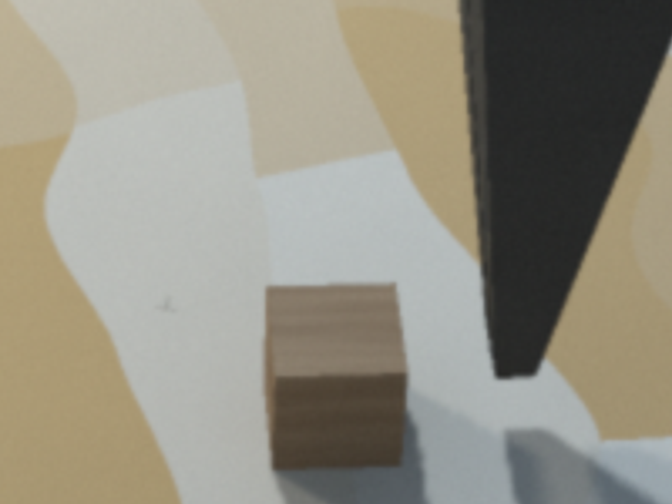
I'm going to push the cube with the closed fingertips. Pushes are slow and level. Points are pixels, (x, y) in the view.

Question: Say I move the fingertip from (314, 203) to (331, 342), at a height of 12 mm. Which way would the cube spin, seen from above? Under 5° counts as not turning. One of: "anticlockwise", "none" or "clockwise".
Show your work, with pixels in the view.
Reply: In the view, it goes mostly down.
The center of mass is at (333, 376). Projected to the push's height, it's at (334, 369).
The push's line passes through the center of mass.
Pushing down, through the center of mass, slides it with almost no turn.
Answer: none
